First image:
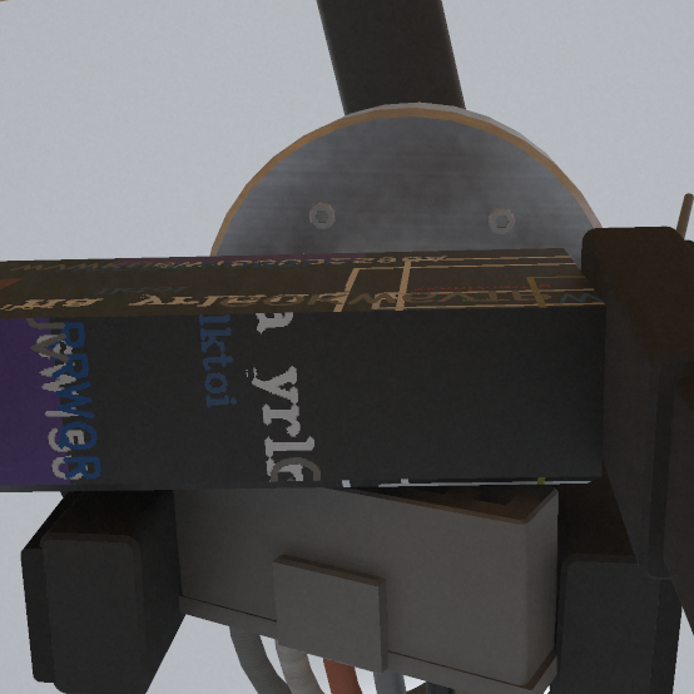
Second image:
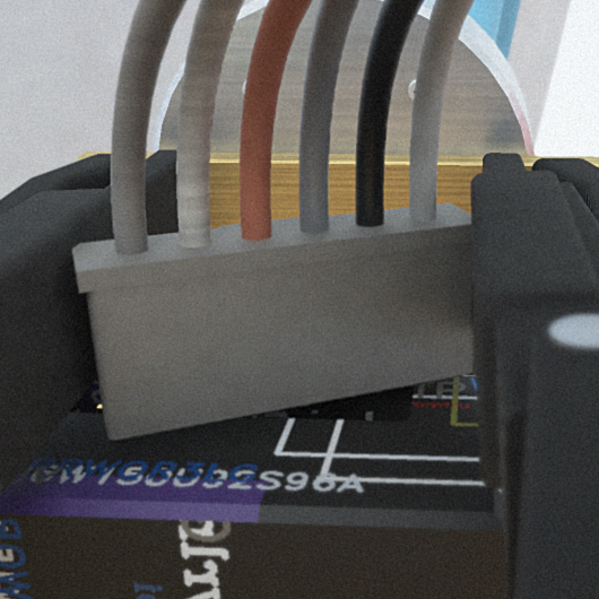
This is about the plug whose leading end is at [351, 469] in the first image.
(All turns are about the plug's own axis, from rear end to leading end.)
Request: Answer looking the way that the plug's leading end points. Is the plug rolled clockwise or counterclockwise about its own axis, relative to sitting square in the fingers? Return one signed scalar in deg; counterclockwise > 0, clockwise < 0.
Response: 25
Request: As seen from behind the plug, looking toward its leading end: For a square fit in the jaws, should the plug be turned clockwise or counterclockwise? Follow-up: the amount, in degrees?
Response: clockwise, 25 deg
